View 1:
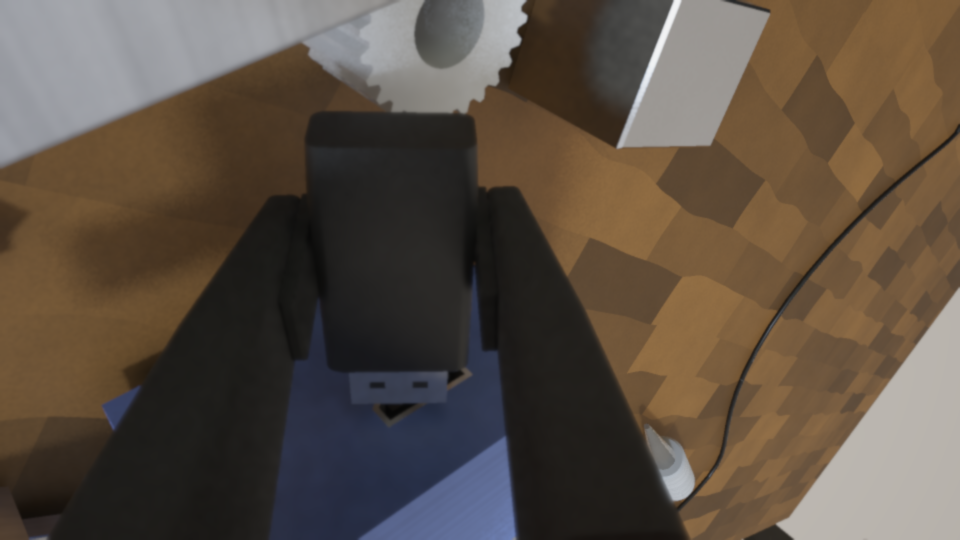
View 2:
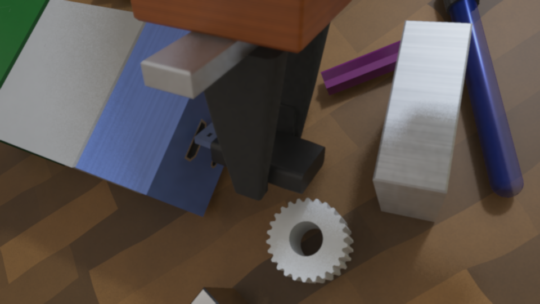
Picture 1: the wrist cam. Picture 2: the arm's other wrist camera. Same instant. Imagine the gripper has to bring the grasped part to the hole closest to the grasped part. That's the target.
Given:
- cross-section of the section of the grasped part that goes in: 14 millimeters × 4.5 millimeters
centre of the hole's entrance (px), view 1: (419, 386)
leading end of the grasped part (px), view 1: (399, 392)
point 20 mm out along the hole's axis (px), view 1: (414, 293)
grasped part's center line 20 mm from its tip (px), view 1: (396, 293)
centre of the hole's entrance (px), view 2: (197, 141)
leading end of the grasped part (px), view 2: (205, 132)
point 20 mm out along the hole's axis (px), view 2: (242, 155)
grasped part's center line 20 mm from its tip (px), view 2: (250, 148)
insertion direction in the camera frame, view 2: [-0.89, -0.26, 0.38]
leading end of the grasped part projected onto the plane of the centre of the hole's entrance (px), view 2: (200, 130)
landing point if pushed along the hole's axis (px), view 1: (400, 403)
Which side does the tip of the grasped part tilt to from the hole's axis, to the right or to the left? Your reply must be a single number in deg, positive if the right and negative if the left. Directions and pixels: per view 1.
-2
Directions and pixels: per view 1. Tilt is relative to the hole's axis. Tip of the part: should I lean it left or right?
Right.
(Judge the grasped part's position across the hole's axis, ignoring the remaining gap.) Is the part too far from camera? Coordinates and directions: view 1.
No
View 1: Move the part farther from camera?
Yes
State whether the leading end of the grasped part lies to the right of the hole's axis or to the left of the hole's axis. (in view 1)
left
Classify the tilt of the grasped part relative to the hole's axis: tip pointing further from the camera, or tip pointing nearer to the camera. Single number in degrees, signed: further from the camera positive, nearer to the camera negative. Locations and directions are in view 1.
-1
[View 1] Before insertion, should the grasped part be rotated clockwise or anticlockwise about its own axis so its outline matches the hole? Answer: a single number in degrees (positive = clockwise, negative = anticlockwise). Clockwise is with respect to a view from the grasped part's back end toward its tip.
-37
